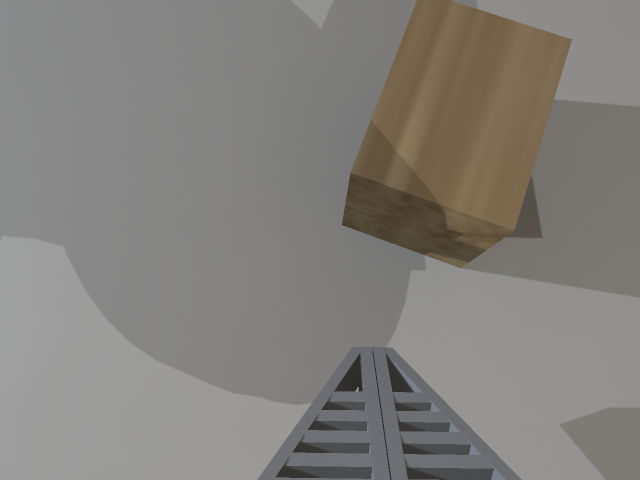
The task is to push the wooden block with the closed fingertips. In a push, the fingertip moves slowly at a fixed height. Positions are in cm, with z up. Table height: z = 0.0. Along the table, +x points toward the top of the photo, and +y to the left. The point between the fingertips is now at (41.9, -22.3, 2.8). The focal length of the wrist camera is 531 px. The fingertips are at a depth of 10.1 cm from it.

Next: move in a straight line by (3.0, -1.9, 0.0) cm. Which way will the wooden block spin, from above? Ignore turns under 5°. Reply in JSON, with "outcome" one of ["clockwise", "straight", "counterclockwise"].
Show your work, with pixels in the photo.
The push goes from (370, 363) to (461, 214).
In the photo, it goes mostly up.
The center of mass is at (442, 143). Projected to the push's height, it's at (452, 125).
The push's line passes right of the center of mass.
Pushing up, right of the center of mass, turns it counterclockwise.
Answer: {"outcome": "counterclockwise"}

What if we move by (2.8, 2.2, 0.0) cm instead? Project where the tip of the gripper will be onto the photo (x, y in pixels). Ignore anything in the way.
(260, 222)

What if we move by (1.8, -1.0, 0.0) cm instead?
(420, 269)
